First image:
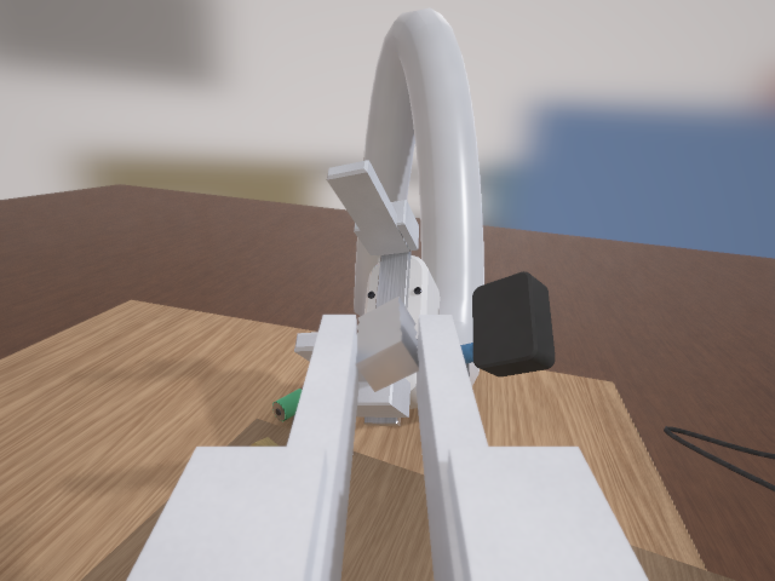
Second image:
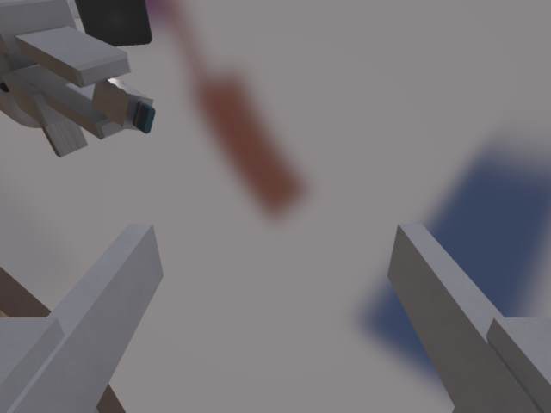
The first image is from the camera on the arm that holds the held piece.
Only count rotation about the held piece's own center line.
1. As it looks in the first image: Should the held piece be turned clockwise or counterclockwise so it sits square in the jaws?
Clockwise

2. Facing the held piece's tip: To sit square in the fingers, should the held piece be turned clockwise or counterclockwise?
Counterclockwise

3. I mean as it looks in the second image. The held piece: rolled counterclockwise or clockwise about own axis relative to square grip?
Clockwise

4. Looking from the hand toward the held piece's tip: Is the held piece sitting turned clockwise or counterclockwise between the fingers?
Counterclockwise
